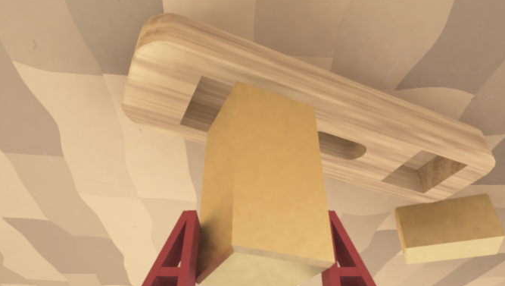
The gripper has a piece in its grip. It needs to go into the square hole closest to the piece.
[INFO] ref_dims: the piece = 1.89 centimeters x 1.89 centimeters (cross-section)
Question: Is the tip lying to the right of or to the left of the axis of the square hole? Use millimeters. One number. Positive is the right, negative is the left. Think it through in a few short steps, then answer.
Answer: Tip at (258, 117), square hole at (225, 112)
Gap along the axis ≈ 9.0 mm
Pushed straight in, it lands at (258, 91)
Its miss has a component of 32.3 px to the right
Scale that way ≈ 3.86 px/mm
Offset = 32.3 / 3.86 = 8.4 mm
So: 8.4
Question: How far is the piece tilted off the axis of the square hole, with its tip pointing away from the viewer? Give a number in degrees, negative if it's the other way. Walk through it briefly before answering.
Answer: If it were straight, the piece would be seen about 48° from end-on
It's seen about 48° from end-on
Its tail end leans 48 - 48 = 0°
So: 0
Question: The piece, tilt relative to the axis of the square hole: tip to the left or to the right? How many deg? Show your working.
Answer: Tip at (258, 117)
30 mm back along its center line: (260, 236)
If it were straight, that would be at (258, 236)
The difference has a component of 1.3 px to the right
At about 5.27 px/mm, that's 1.3 / 5.27 = 0.2 mm
Its tail end leans asin(0.2 / 30) = 0° that way
So: 0 degrees
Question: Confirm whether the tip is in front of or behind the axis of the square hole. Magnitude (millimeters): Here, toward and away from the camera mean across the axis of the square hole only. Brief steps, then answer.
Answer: Tip at (258, 117), square hole at (225, 112)
Gap along the axis ≈ 9.0 mm
Pushed straight in, it lands at (258, 91)
Its miss has a component of 22.8 px toward the viewer
Scale that way ≈ 2.72 px/mm
Offset = 22.8 / 2.72 = 8.4 mm
So: 8.4 mm in front
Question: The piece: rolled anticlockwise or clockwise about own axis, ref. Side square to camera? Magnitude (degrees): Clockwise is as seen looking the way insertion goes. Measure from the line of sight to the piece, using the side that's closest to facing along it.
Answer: 26 degrees clockwise
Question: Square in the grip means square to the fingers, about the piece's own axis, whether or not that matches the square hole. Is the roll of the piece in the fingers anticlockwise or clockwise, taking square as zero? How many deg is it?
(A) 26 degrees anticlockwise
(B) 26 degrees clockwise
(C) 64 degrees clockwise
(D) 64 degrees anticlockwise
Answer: B
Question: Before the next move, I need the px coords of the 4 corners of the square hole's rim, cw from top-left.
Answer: (201, 75), (274, 99), (244, 142), (179, 124)
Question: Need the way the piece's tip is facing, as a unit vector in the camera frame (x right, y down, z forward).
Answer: [-0.01, -0.80, 0.60]
